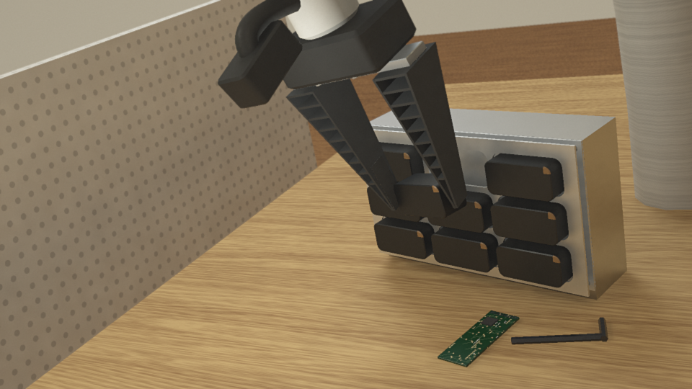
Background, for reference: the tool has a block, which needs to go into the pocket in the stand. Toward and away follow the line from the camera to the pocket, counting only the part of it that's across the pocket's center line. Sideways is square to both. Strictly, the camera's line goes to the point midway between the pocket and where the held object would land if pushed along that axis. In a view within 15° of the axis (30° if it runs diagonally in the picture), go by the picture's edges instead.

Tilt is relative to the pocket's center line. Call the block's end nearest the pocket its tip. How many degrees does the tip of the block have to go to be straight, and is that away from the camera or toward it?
10°, away from the camera
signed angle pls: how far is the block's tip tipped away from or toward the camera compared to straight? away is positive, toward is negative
-10°
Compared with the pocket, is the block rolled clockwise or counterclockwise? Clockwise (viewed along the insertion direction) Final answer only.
counterclockwise
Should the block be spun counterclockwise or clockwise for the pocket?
Clockwise
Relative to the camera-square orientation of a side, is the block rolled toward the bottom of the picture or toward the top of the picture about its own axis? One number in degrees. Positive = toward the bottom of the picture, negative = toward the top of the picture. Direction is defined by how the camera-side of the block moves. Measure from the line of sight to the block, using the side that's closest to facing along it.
+20
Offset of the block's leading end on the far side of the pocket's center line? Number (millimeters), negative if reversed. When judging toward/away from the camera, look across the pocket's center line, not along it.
+7.6
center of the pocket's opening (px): [457, 166]
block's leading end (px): [440, 189]
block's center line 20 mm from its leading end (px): [419, 200]
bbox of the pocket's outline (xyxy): [424, 146, 490, 188]
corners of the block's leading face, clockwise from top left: [413, 173], [458, 174], [468, 205], [422, 202]
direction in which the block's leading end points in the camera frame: [0.77, -0.40, 0.50]
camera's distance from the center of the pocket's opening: 60.8 cm
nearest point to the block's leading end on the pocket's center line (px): [441, 176]
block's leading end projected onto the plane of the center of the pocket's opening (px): [455, 179]
